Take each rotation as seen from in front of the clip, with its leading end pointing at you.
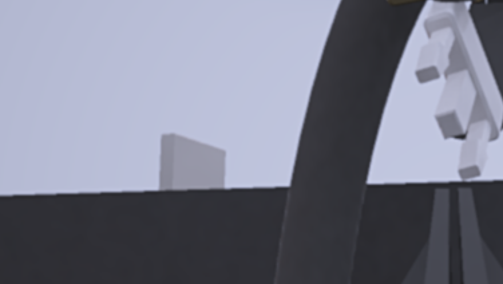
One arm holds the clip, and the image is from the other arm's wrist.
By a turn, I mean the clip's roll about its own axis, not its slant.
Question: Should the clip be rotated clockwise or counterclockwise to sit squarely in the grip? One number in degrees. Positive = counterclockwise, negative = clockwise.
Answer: -15.5
